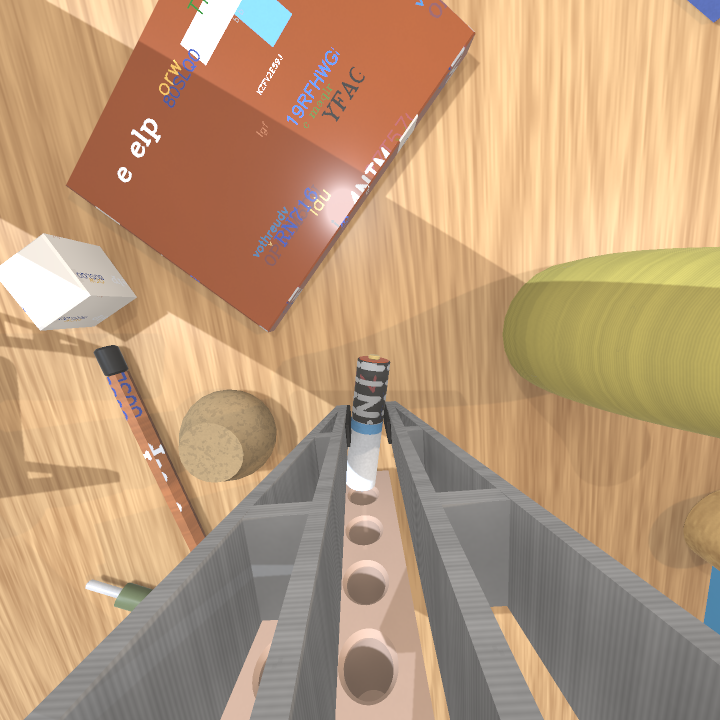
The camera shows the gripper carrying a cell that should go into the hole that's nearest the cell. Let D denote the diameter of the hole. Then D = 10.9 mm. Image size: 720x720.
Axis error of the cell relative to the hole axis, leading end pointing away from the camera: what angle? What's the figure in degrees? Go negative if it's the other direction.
0.6
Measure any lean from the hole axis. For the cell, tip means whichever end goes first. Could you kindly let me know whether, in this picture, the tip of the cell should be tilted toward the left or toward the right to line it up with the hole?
The tip should be tilted toward the right.
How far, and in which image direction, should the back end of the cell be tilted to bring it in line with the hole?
10.5° to the left
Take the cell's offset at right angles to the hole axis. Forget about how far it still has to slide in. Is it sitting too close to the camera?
No
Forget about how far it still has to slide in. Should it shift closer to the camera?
Yes
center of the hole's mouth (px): x=364, y=529
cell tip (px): x=360, y=482
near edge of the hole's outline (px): x=365, y=542
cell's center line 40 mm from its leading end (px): x=372, y=371
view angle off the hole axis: 47.9°
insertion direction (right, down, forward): [0.08, 0.98, 0.19]
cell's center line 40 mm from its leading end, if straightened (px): x=349, y=370
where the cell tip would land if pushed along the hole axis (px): x=363, y=522
